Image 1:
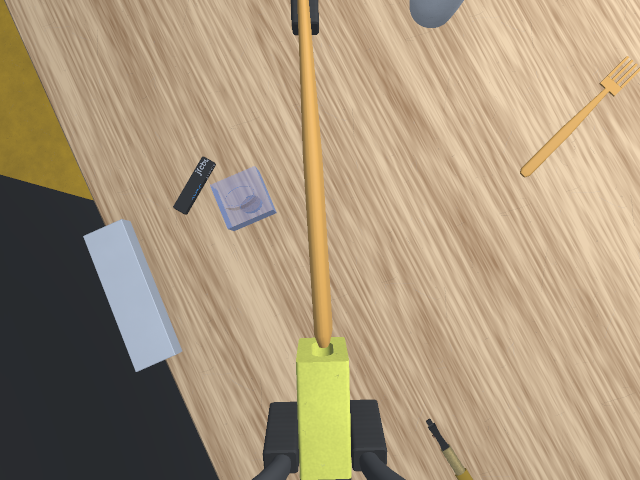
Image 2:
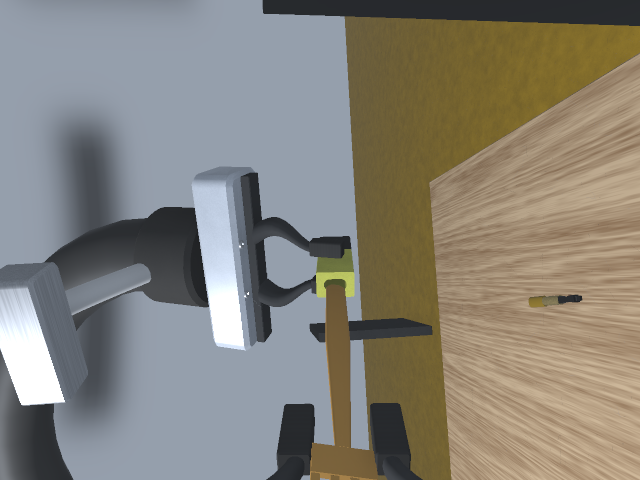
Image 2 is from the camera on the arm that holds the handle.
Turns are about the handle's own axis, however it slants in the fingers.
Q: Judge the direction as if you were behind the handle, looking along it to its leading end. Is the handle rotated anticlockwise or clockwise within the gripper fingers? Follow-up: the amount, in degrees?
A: Clockwise, 11°
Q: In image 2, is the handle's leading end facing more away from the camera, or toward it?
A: Away
